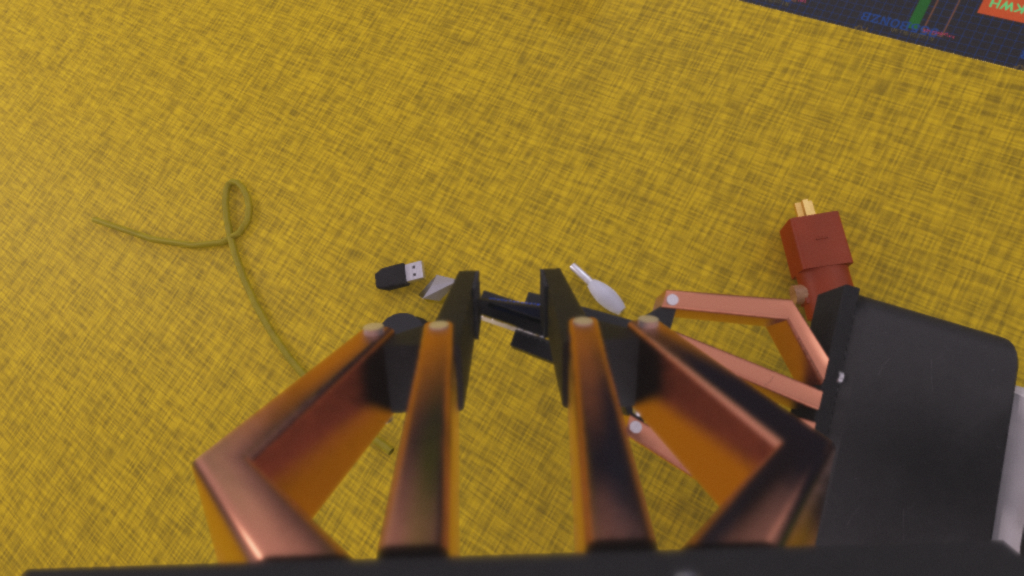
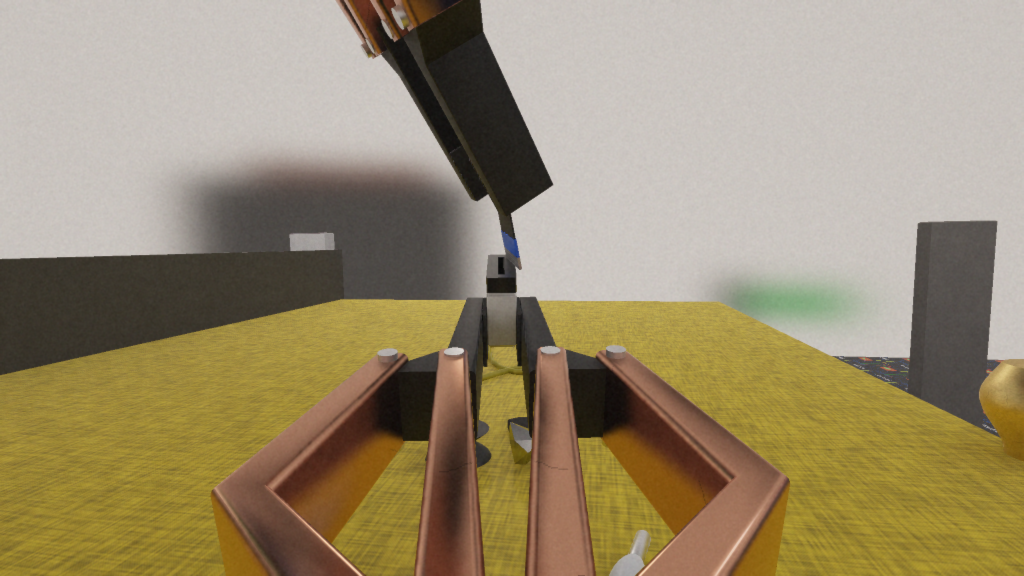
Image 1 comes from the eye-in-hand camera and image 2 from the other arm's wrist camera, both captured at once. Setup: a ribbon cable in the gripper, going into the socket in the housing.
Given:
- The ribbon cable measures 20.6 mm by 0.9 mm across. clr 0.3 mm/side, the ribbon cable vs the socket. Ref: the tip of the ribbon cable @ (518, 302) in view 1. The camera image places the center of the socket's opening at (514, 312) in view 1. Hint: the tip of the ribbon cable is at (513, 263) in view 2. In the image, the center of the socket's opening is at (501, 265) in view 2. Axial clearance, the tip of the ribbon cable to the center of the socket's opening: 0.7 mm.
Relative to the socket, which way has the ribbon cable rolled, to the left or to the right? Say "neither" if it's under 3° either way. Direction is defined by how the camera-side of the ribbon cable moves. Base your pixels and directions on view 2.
Right
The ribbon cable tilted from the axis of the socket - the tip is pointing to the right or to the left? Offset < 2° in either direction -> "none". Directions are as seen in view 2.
Right
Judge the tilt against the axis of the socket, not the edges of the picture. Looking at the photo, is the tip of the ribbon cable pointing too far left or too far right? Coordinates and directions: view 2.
It's pointing too far right.
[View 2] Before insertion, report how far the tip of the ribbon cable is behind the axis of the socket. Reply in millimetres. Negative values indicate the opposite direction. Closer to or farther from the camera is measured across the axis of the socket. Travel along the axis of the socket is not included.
-0.1
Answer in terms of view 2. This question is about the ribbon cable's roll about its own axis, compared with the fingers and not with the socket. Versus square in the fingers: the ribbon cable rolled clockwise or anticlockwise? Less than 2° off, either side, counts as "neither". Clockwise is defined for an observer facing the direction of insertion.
Clockwise
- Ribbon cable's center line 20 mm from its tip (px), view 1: (513, 303)
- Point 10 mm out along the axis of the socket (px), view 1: (514, 309)
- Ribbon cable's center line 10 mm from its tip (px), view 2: (508, 234)
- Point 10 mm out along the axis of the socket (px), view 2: (500, 235)
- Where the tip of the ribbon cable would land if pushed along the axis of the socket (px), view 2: (513, 265)
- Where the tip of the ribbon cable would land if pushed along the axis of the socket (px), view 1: (518, 303)
